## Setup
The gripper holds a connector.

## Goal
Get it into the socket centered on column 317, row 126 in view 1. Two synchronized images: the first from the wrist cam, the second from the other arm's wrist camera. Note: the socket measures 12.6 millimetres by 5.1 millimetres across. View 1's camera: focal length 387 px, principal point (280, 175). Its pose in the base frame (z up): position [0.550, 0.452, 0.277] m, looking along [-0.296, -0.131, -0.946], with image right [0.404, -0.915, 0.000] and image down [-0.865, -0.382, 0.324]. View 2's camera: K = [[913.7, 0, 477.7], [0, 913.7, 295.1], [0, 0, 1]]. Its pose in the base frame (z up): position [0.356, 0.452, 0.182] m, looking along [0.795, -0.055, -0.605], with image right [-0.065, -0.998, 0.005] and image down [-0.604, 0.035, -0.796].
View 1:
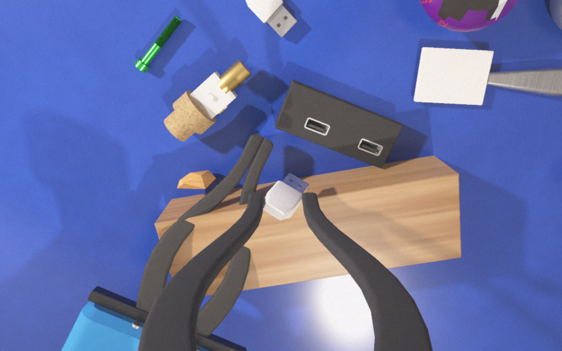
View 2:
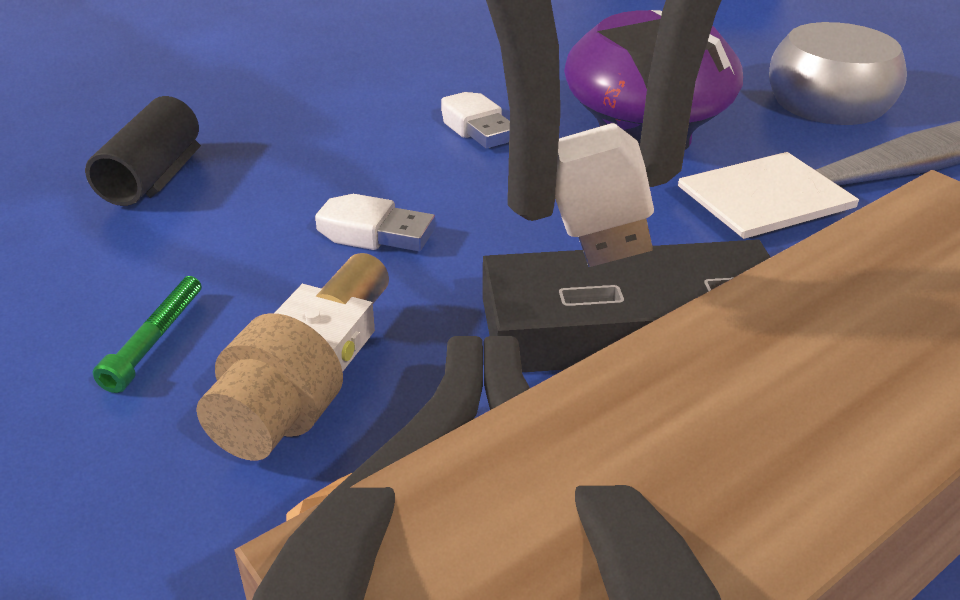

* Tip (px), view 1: (298, 181)
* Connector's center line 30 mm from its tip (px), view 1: (273, 211)
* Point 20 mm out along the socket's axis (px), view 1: (320, 134)
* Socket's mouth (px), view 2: (591, 295)
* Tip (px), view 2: (618, 249)
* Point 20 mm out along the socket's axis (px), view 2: (598, 219)
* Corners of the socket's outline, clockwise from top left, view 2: (561, 290), (616, 286), (621, 300), (565, 304)
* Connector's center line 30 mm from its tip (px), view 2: (588, 143)
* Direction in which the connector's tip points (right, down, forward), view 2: [0.28, 0.51, 0.81]
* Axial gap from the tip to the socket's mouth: 29.8 mm
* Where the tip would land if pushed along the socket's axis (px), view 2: (603, 372)
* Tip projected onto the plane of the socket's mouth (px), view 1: (296, 164)

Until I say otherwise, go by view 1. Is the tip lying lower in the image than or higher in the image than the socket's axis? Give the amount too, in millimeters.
Lower, 22.7 mm

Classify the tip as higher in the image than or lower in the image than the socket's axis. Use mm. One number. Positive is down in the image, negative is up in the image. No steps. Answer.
+22.7

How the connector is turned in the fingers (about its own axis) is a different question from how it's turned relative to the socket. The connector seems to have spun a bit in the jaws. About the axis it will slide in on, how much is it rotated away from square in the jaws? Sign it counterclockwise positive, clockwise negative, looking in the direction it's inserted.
-21.1°

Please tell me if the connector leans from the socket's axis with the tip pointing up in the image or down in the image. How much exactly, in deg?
Up, 9.7 deg

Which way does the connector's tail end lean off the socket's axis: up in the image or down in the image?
Down

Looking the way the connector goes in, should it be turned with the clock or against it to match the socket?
Against it

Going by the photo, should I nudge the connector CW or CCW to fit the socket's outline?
Nudge it 2.1° CCW.

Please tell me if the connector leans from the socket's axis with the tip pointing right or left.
Right

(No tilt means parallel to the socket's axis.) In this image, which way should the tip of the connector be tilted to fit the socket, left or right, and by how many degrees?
Left, 24.1 degrees
